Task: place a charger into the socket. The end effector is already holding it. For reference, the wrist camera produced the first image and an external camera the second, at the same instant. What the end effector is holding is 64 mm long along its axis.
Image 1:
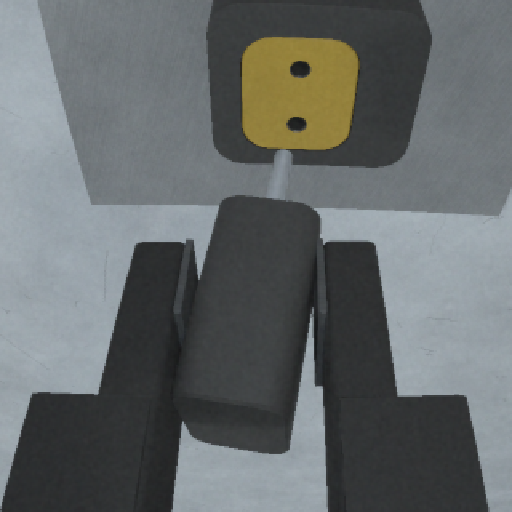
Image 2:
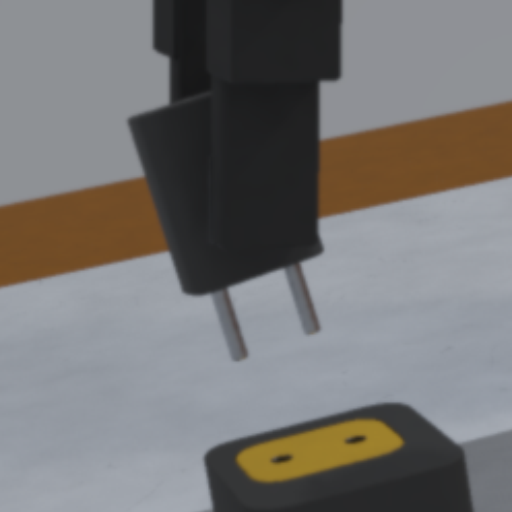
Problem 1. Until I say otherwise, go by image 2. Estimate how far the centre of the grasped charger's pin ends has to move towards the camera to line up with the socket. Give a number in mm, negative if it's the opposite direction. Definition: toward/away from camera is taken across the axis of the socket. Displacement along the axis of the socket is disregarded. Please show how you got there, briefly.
Image 2: tip at (277, 346), socket at (319, 449)
Image 1: tip at (284, 179), socket at (298, 98)
Let g be the gap along the axis, d the offset away from image 2's camera, and s the offset to the right in image 2
s ≈ -5.7 mm
In image 2 it looks 26.4 mm out along the axis: 0.95 g + 0.32 d = 26.4
In image 1 it looks -3.7 mm across the axis (right is positive): -0.96 d + 0.28 s = -3.7
Solving: g = 27.1 mm, d = 2.2 mm
Answer: 2.2
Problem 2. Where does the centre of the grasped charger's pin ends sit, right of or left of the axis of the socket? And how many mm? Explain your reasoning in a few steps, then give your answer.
Tip at (277, 346), socket at (319, 449)
Gap along the axis ≈ 27.1 mm
Pushed straight in, it lands at (295, 450)
Its miss has a component of 23.4 px left
Scale that way ≈ 4.1 px/mm
Offset = 23.4 / 4.1 = 5.7 mm
Answer: left, 5.7 mm
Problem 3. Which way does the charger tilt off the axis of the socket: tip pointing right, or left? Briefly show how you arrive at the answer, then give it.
Tip at (277, 346)
50 mm back along its center line: (214, 150)
If it were straight, that would be at (242, 147)
The difference has a component of 28.7 px left
At about 4.21 px/mm, that's 28.7 / 4.21 = 6.8 mm
Its back end leans asin(6.8 / 50) = 8° that way, so its tip points right
Answer: right
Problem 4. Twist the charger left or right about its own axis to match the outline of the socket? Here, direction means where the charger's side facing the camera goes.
left
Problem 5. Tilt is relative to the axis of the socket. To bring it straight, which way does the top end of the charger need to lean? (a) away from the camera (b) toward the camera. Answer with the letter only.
b
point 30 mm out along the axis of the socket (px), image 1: (299, 173)
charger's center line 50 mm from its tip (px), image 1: (245, 366)
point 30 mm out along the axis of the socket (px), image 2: (299, 333)
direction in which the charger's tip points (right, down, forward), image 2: [0.29, 0.95, 0.10]
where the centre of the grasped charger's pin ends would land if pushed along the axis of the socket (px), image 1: (285, 112)
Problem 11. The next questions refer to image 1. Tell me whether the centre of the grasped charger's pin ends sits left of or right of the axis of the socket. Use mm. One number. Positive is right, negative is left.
-3.6
